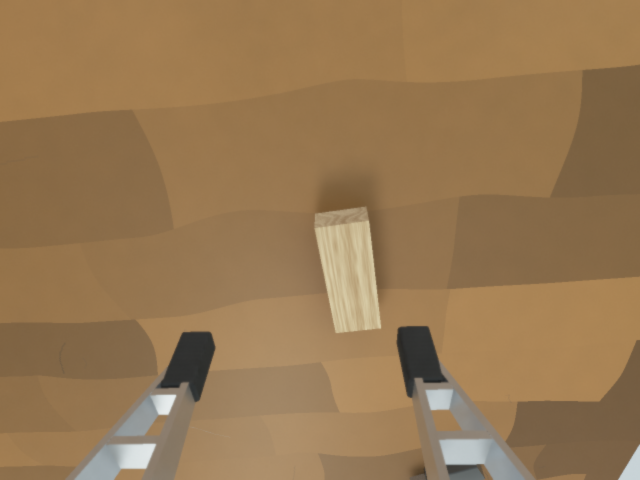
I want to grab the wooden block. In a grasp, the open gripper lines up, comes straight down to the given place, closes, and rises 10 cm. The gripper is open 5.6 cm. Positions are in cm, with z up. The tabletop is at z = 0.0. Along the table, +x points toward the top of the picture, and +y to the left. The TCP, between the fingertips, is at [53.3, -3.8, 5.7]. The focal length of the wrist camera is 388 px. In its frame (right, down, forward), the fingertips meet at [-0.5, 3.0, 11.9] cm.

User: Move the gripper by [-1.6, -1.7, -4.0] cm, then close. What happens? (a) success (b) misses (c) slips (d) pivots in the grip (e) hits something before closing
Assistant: b
